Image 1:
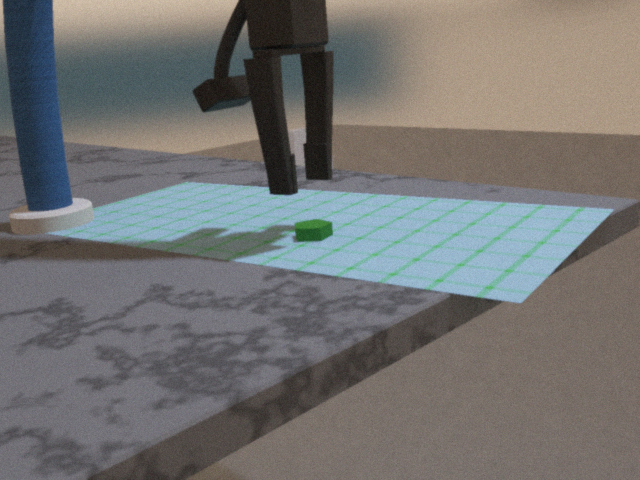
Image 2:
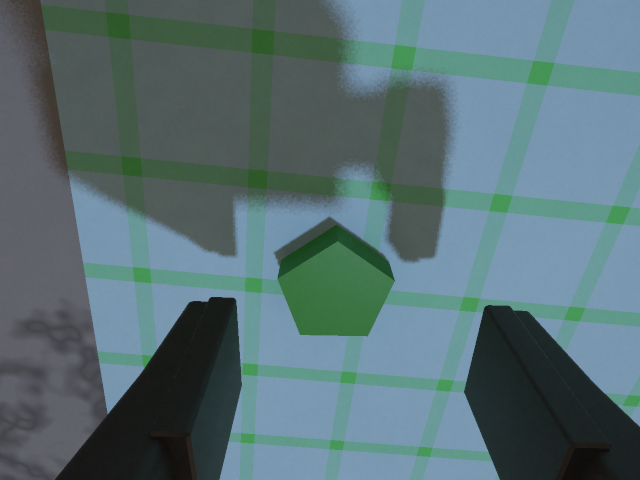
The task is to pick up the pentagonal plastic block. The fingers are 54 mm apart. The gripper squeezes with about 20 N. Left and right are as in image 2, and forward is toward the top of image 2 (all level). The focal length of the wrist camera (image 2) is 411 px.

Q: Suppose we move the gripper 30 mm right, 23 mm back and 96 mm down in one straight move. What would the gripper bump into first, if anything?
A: The pentagonal plastic block
